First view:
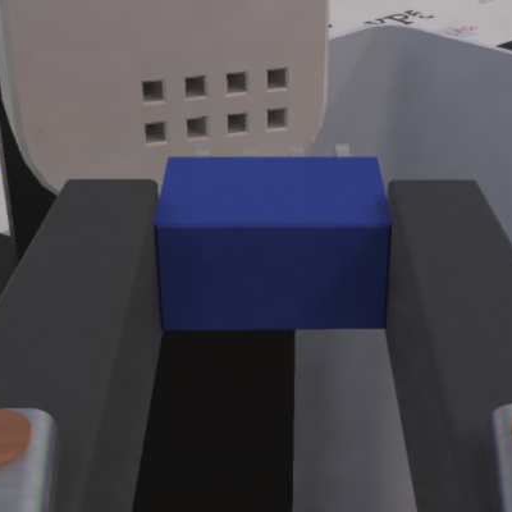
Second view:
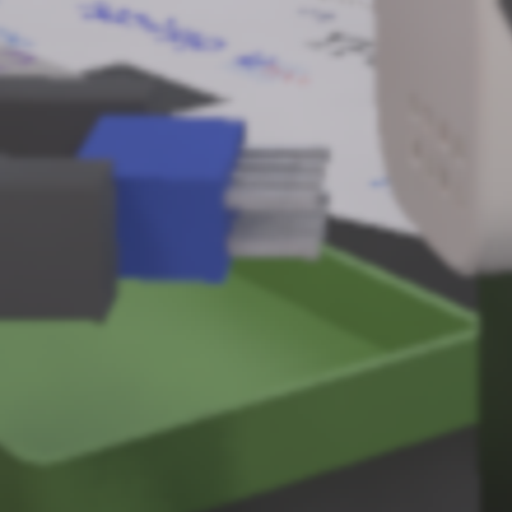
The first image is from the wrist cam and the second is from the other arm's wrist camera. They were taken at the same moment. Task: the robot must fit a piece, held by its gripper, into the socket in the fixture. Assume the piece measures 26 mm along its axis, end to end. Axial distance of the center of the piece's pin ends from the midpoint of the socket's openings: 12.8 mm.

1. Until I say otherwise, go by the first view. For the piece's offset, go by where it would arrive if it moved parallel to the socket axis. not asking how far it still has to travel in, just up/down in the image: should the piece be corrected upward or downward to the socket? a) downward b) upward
b
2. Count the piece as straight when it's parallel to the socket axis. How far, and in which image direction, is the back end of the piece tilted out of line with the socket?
19° to the left
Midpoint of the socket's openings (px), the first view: (217, 106)
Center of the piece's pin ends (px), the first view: (273, 171)
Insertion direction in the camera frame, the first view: [-0.37, -0.48, 0.79]
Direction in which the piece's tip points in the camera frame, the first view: [-0.05, -0.50, 0.86]
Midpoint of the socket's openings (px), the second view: (435, 149)
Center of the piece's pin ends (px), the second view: (324, 199)
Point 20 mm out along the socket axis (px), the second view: (250, 167)
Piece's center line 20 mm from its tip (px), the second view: (135, 194)
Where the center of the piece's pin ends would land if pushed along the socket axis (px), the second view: (443, 188)
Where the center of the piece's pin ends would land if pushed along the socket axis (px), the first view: (238, 131)
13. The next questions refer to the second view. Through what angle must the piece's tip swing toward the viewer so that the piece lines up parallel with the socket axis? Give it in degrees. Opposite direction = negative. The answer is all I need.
-18
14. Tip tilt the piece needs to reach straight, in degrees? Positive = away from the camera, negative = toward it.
+18°
